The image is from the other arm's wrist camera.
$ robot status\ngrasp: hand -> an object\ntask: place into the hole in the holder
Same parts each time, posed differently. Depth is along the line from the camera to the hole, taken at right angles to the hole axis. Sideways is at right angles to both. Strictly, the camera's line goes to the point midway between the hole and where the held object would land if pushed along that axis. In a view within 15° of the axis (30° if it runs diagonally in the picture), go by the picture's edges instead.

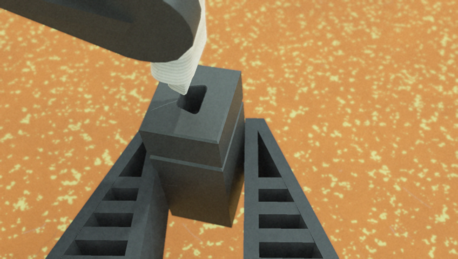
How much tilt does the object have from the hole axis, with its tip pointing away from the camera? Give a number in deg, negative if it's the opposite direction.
3.3
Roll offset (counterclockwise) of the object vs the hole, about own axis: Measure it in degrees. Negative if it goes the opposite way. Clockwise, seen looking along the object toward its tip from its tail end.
0.7
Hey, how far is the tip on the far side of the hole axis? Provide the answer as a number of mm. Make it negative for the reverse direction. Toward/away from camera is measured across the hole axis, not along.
0.7
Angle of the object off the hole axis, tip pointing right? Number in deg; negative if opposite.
-6.4
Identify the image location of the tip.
(180, 82)
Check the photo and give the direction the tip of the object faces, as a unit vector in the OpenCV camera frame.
[-0.05, 0.54, 0.84]

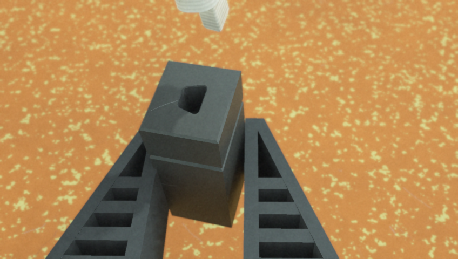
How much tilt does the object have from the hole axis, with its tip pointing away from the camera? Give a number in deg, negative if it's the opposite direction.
-4.1
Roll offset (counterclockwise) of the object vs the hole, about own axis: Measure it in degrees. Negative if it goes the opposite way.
-0.2
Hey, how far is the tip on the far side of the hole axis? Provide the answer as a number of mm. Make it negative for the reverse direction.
6.6
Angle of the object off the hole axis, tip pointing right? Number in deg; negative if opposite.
8.6
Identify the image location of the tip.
(216, 21)
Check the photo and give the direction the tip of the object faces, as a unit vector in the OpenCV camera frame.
[0.23, 0.59, 0.77]

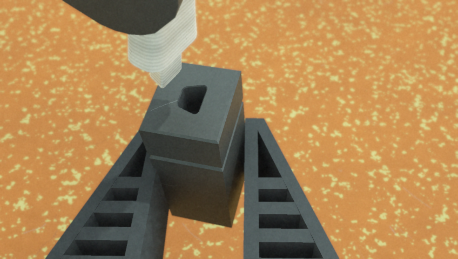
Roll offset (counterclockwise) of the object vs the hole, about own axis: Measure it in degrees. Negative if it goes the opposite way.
-17.5
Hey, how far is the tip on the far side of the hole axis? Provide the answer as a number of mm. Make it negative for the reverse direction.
2.0
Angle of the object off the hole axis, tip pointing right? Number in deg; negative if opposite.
-8.9
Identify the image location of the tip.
(164, 76)
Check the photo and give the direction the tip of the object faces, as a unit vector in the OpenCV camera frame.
[-0.08, 0.59, 0.80]

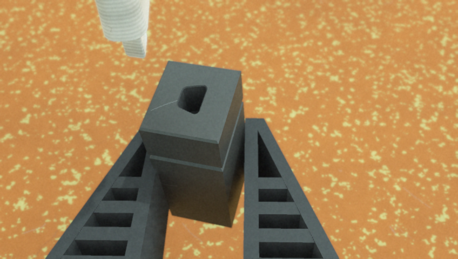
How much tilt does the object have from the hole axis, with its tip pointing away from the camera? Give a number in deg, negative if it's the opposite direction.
-2.7
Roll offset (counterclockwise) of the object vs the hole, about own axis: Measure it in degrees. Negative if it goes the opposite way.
17.6
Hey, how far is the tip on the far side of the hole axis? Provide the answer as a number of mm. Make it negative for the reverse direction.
6.9
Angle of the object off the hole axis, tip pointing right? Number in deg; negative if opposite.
-1.6
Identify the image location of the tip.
(136, 48)
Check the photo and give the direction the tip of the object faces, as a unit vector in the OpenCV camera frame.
[0.05, 0.61, 0.79]

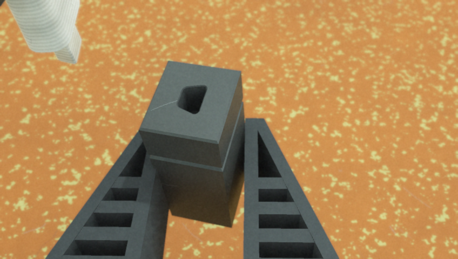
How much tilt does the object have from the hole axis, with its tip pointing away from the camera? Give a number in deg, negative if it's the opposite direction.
2.0
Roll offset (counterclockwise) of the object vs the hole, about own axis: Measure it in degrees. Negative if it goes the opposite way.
13.6
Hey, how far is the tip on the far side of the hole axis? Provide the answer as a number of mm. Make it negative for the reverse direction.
11.4
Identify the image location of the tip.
(70, 53)
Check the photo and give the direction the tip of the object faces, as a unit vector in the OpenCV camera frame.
[0.07, 0.54, 0.84]

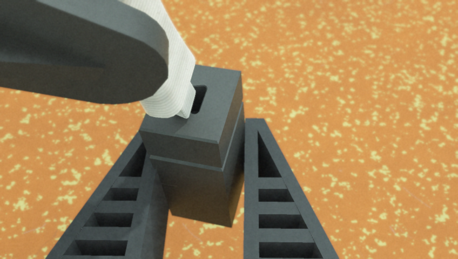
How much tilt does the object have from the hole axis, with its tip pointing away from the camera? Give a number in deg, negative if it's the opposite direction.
5.3
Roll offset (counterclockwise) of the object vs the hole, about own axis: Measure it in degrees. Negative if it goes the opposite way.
0.1
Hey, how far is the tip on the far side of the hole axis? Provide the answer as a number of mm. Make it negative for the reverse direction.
-1.8
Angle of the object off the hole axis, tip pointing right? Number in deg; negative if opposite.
10.9
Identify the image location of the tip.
(183, 105)
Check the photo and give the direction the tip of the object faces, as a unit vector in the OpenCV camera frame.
[0.23, 0.44, 0.87]
